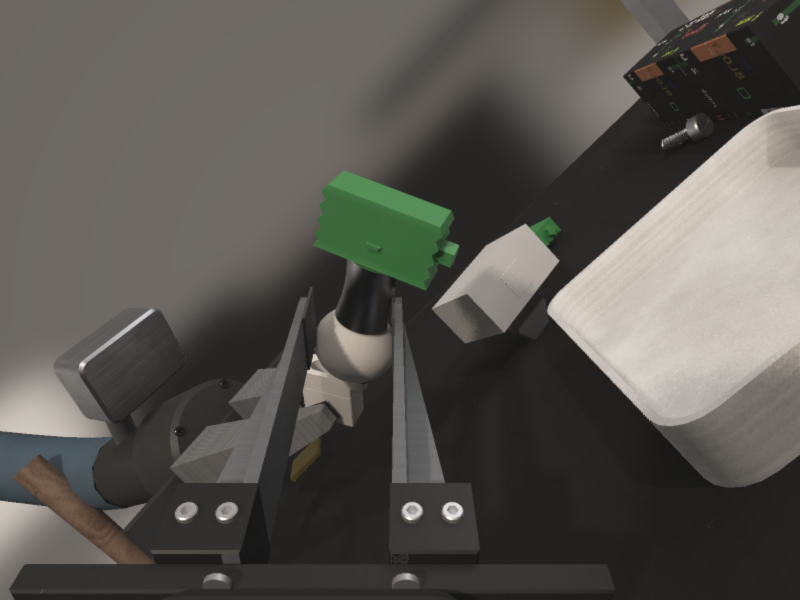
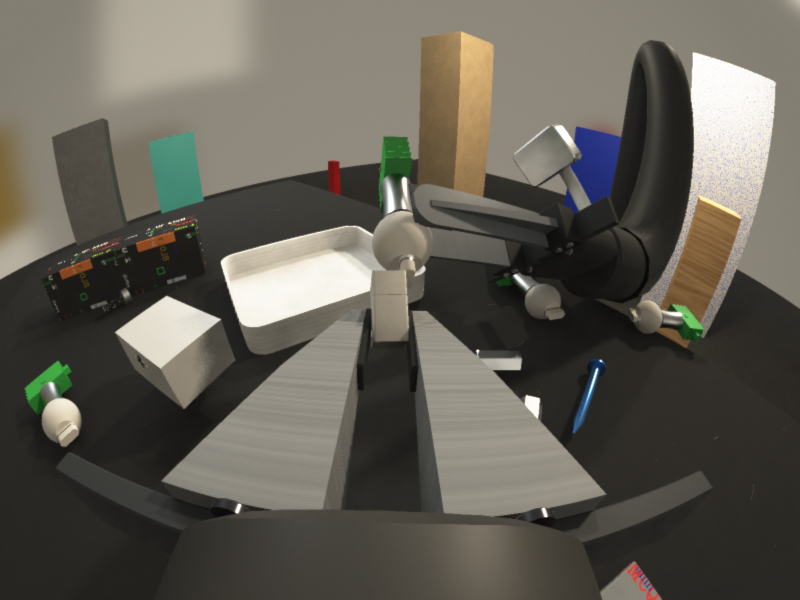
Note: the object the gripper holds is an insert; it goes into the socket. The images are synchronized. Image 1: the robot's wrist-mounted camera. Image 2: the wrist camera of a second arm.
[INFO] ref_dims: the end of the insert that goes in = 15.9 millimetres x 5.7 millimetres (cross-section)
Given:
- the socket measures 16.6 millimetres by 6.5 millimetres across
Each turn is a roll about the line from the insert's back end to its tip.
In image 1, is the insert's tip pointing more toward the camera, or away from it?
away
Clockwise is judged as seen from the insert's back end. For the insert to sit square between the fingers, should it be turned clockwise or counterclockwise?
counterclockwise
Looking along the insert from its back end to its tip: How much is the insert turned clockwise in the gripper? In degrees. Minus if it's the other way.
+20
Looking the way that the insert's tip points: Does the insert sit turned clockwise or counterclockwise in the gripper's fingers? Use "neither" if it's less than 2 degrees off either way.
clockwise
